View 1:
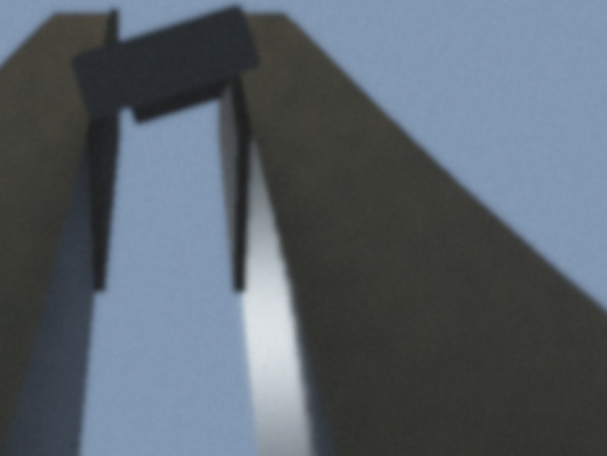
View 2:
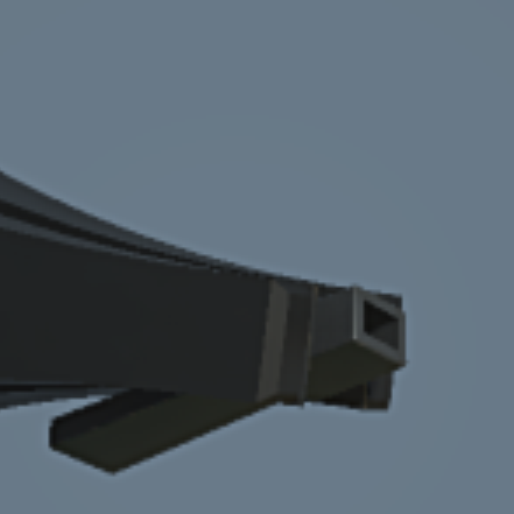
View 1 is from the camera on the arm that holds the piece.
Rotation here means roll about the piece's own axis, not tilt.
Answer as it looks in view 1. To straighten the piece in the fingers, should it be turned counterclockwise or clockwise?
Clockwise
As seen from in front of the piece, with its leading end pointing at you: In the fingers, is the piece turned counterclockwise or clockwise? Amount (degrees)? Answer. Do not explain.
18° clockwise
